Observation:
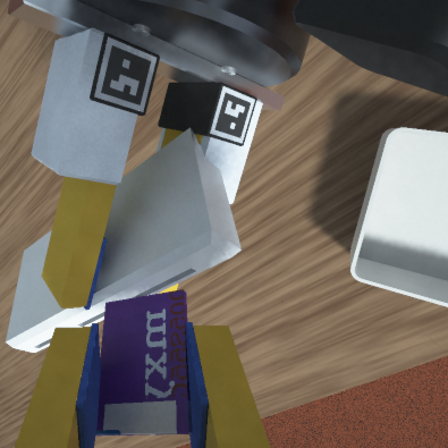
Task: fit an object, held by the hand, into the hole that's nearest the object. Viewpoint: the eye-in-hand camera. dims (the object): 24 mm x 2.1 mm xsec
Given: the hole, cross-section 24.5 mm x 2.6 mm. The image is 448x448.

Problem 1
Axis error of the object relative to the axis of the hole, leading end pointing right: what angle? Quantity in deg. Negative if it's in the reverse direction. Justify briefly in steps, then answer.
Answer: Leading end at (144, 297)
30 mm back along its center line: (140, 424)
If it were straight, that would be at (150, 422)
The difference has a component of 10.5 px left
At about 4.44 px/mm, that's 10.5 / 4.44 = 2.4 mm
Its rear end leans asin(2.4 / 30) = 5° that way, so its leading end points right
So: 5
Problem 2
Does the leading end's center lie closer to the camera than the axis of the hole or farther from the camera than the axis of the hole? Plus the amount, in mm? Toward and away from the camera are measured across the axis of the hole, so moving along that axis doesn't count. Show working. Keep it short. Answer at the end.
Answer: Leading end at (144, 297), hole at (162, 285)
Gap along the axis ≈ 6.2 mm
Pushed straight in, it lands at (143, 277)
Its miss has a component of 9.4 px closer to the camera
Scale that way ≈ 1.65 px/mm
Offset = 9.4 / 1.65 = 5.7 mm
So: 5.7 mm closer
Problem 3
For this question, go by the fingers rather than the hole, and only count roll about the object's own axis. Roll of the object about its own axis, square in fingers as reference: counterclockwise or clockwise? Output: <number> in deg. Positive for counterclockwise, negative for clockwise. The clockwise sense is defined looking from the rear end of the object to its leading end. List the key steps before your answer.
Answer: Across its leading end, its midline runs from (107, 303) to (184, 290)
Square in the fingers, that would run from (101, 296) to (187, 298)
So it's rolled about 27° counterclockwise
So: 27
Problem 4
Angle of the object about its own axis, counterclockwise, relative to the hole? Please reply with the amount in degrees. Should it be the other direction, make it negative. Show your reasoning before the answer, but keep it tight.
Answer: Across its leading end, its midline runs from (107, 303) to (184, 290)
Matched to the hole, that would run from (115, 307) to (177, 285)
So it's rolled about 17° clockwise
So: -17
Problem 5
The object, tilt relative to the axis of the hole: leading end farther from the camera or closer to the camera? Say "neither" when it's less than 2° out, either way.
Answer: Closer
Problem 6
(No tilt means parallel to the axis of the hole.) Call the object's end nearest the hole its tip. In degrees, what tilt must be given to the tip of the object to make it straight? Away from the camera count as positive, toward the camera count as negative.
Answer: +4°
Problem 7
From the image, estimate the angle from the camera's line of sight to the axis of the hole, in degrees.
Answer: 62
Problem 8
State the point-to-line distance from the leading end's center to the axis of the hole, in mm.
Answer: 7.8
